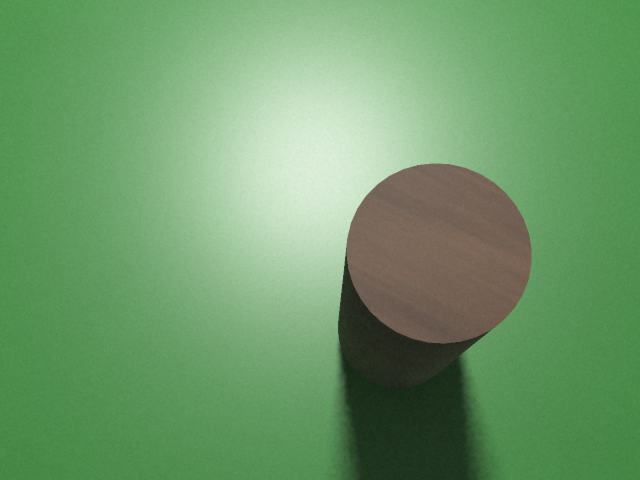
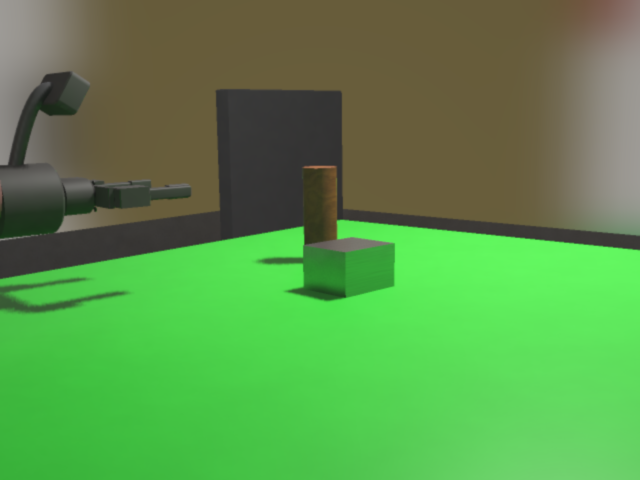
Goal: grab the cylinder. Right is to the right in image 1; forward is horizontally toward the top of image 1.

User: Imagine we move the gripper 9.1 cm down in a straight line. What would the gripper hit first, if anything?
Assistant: The table
